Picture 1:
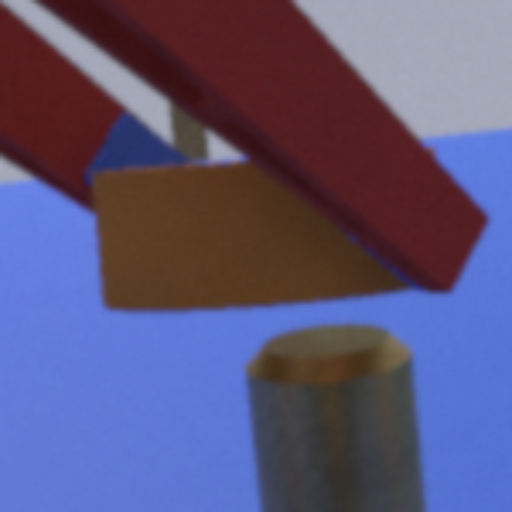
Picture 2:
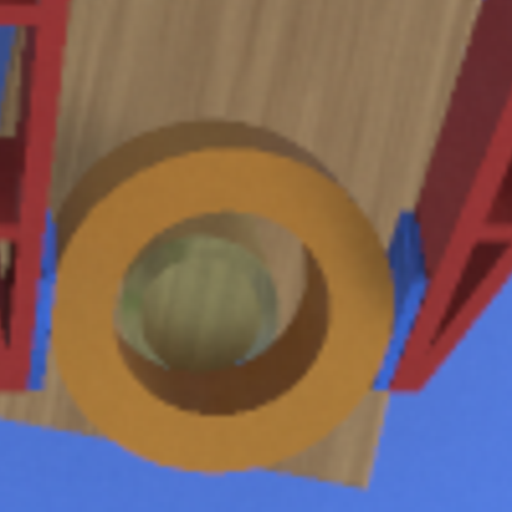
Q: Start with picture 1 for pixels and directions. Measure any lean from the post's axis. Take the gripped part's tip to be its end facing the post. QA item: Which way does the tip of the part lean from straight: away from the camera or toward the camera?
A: The tip leans 9° toward the camera.
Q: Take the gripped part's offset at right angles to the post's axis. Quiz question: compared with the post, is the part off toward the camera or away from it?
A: Toward it
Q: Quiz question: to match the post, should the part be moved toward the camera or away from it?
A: Away from it
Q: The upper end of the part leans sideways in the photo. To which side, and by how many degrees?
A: Right, 2°
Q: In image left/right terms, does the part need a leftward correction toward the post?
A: No
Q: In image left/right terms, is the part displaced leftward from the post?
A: Yes
